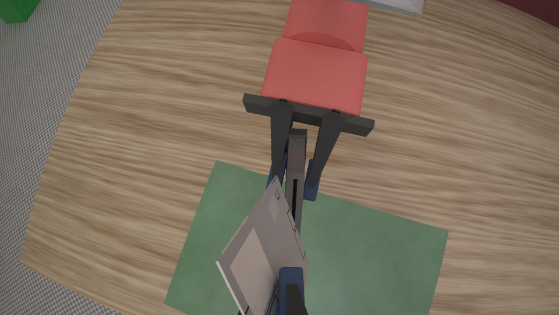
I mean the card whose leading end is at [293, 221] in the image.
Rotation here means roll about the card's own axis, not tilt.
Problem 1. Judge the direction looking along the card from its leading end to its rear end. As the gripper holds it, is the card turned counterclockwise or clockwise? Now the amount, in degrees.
Clockwise, 21°
